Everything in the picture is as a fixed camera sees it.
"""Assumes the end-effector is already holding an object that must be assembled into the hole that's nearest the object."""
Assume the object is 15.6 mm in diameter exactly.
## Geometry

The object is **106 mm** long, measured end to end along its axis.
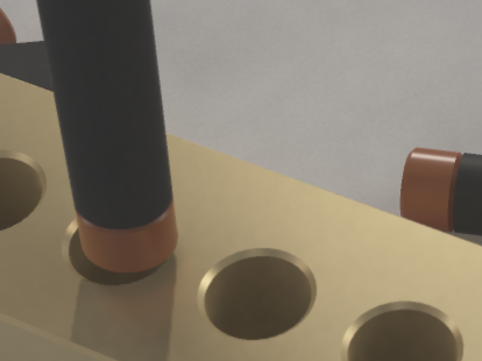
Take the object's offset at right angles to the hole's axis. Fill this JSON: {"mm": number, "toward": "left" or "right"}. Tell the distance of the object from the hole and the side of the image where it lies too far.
{"mm": 2, "toward": "right"}
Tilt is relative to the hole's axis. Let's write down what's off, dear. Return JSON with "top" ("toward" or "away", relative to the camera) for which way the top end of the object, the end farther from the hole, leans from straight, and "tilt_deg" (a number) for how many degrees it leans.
{"top": "away", "tilt_deg": 2}
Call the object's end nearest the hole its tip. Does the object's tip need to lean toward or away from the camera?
It needs to lean away from the camera.
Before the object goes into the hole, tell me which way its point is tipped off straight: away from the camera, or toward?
Toward
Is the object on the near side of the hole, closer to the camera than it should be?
Yes
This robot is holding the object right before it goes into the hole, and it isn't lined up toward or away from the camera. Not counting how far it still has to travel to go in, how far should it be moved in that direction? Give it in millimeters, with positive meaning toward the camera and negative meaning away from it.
-3 mm
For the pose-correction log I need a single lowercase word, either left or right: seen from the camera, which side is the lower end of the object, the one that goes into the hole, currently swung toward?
left
